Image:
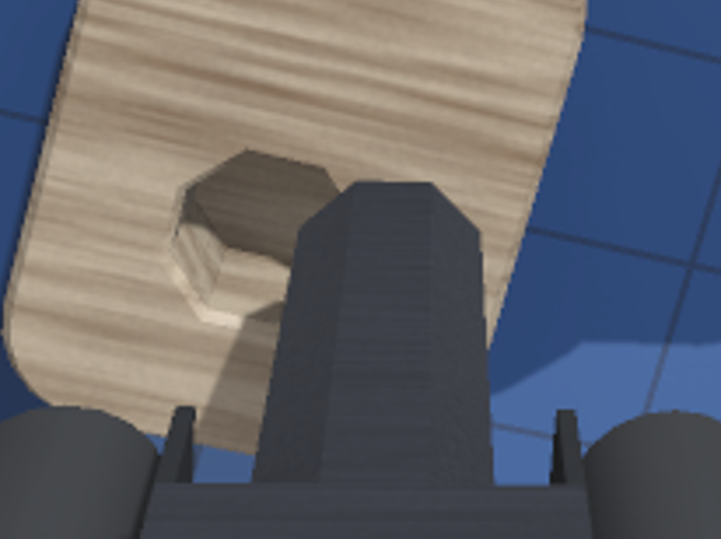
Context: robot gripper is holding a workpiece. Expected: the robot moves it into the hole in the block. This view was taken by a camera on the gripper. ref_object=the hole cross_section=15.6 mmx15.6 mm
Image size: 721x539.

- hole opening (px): (261, 244)
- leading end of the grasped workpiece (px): (388, 263)
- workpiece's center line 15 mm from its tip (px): (379, 390)

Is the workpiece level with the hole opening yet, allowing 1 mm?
no
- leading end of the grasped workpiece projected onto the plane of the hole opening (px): (394, 208)
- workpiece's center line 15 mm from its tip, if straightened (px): (375, 382)
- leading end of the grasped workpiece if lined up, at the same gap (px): (244, 302)

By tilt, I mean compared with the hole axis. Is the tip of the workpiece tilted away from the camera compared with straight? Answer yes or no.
no

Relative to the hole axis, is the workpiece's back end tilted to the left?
no

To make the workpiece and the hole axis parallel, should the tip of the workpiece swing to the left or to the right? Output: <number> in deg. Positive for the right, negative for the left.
2

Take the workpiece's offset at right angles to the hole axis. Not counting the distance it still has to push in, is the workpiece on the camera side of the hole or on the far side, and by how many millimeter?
On the camera side, 5 mm.

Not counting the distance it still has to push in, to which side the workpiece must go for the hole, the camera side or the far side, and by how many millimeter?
To the far side, 5 mm.

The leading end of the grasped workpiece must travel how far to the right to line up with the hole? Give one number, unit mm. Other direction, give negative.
-11
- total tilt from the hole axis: 3 degrees
